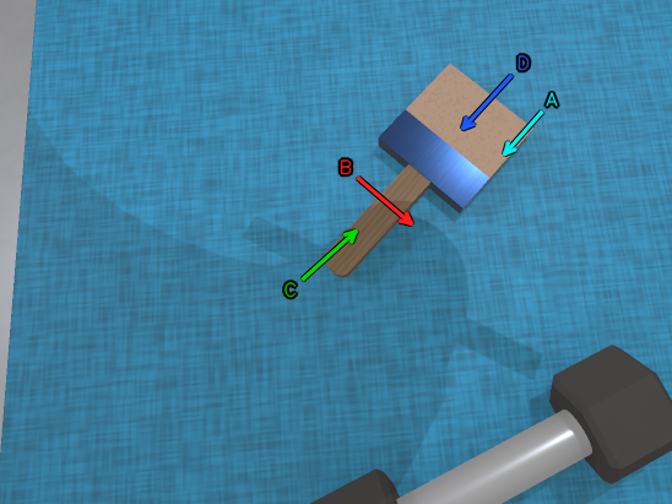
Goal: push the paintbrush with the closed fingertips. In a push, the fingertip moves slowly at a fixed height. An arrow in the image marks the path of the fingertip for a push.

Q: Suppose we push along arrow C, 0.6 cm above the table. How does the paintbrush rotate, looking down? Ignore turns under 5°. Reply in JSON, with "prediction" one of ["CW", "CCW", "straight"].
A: {"prediction": "straight"}
